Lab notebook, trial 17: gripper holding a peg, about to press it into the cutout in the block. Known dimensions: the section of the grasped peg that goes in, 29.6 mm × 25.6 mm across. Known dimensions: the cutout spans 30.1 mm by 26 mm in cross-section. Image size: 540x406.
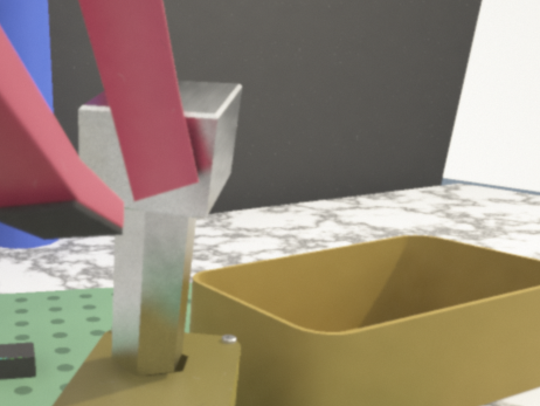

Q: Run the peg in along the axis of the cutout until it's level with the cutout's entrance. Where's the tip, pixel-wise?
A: (146, 365)
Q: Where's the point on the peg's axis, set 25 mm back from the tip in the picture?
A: (150, 302)
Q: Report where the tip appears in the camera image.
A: (147, 355)
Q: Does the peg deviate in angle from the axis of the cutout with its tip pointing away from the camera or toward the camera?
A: Away
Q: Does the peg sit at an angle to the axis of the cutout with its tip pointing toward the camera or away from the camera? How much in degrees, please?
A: Away, 11 degrees
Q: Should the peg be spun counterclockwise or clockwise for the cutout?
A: Counterclockwise
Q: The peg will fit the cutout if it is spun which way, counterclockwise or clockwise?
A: counterclockwise
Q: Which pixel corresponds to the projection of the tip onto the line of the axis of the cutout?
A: (154, 350)
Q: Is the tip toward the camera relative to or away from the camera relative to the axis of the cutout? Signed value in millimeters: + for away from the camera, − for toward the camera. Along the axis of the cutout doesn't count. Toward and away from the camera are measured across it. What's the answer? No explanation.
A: -5
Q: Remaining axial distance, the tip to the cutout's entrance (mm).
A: 5 mm
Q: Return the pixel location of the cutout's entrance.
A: (154, 360)
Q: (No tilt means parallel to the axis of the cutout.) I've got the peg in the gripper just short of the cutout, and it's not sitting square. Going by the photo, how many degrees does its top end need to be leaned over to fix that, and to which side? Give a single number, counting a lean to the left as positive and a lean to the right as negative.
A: 2°
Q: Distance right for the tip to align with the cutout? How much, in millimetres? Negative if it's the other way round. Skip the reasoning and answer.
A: 3
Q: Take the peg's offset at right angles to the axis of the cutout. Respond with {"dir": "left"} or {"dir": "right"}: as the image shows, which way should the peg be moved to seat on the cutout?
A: {"dir": "right"}
